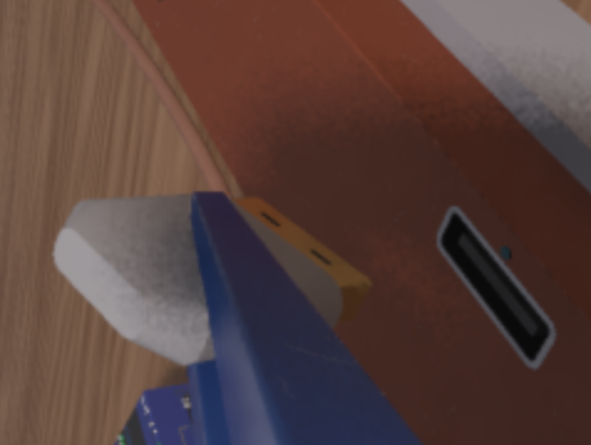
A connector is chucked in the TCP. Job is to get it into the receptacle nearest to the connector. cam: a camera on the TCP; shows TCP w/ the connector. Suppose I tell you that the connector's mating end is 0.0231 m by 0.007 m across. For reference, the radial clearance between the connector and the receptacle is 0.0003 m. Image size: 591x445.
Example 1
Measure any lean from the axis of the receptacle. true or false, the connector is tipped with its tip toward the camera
false

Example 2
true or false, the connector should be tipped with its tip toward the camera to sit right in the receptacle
true

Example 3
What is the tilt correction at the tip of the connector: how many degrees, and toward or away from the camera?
25.3° toward the camera

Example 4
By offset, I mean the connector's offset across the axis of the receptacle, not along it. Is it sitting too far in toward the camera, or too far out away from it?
Too far out away from it

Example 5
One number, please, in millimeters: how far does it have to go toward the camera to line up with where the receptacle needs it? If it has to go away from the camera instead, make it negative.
+5.0 mm

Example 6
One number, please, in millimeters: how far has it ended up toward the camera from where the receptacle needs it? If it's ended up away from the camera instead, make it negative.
-5.0 mm

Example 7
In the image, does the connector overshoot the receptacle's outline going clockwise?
No.

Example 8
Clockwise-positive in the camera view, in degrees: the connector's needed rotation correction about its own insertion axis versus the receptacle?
11.0°

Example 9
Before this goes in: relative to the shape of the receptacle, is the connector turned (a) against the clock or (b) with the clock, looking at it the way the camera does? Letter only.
a

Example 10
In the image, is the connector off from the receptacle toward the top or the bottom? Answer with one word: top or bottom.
top

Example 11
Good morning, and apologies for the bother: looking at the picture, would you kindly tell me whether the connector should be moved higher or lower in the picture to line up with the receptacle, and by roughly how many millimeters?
Lower, by 7.4 mm

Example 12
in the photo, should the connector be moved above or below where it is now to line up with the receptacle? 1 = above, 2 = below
2
